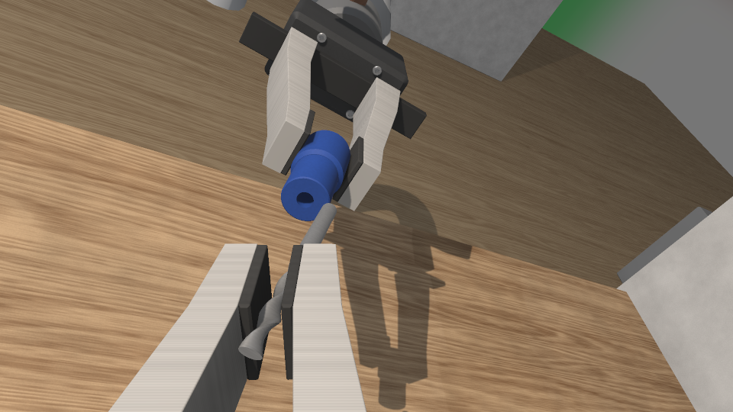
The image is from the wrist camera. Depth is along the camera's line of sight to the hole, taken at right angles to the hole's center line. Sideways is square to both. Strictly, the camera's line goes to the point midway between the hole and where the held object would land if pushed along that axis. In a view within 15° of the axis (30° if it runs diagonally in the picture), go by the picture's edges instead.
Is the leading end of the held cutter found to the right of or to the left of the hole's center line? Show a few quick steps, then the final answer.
Leading end at (329, 209), hole at (305, 199)
Gap along the axis ≈ 3.6 mm
Pushed straight in, it lands at (331, 204)
Its miss has a component of 26.0 px to the right
Scale that way ≈ 3.13 px/mm
Offset = 26.0 / 3.13 = 8.3 mm
=> right
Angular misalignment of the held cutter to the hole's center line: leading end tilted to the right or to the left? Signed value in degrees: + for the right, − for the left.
+4
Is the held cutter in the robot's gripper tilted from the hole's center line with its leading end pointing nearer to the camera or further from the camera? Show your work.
If it were straight, the held cutter would be seen about 29° from end-on
It's seen about 25° from end-on
Its tail end leans 29 - 25 = 4° nearer to the camera, so its leading end points further from the camera
=> further
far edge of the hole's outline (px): (302, 207)
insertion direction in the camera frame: [0.10, -0.45, 0.89]
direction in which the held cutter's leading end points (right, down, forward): [0.14, -0.36, 0.92]
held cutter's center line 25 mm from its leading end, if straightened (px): (314, 251)
